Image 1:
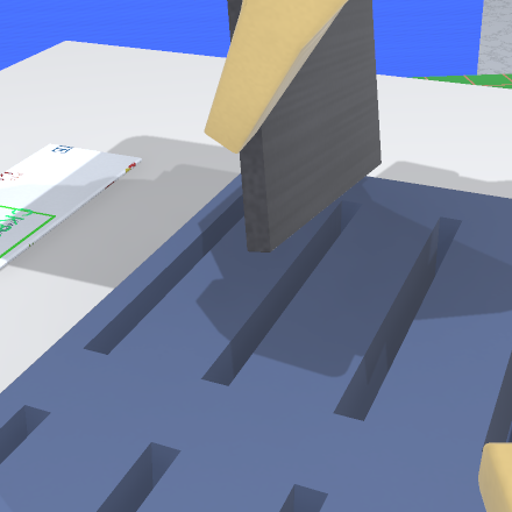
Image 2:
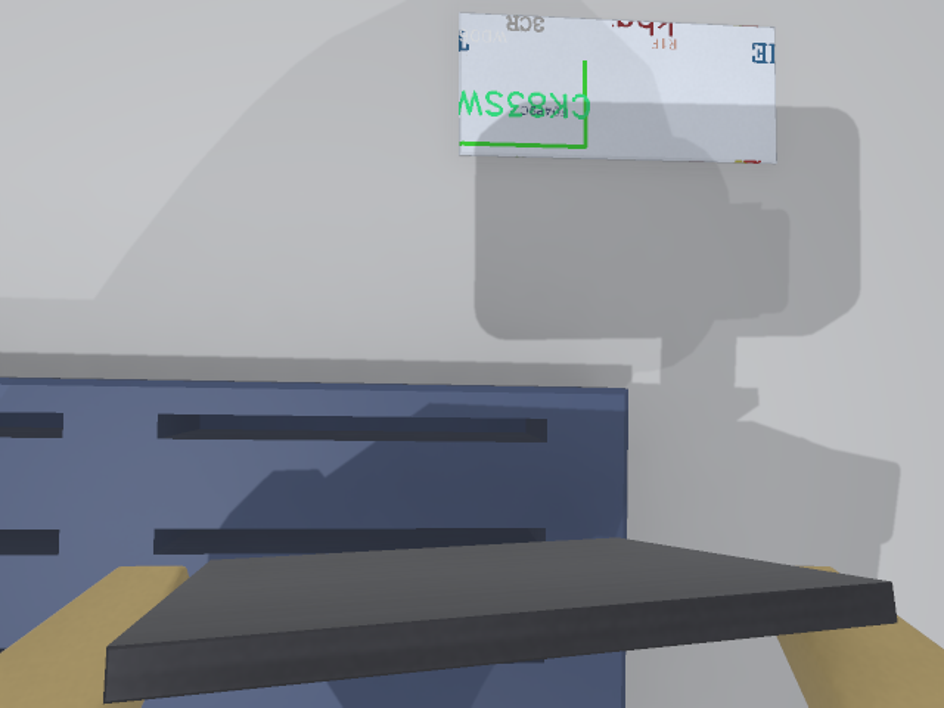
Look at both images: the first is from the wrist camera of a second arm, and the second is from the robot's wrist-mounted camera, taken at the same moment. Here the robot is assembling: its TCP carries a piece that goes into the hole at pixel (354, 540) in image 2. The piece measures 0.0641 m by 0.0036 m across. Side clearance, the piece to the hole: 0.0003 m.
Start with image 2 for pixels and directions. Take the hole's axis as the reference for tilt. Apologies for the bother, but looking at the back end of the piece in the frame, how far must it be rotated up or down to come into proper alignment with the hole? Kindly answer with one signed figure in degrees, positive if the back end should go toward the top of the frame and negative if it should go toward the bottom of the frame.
-9°

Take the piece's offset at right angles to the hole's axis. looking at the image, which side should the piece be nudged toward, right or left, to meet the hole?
left

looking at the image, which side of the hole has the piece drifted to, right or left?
right

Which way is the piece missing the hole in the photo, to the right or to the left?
It's missing it to the right.

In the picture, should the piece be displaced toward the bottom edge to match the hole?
No

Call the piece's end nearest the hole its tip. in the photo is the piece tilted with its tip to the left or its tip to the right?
left

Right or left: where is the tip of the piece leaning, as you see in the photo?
left
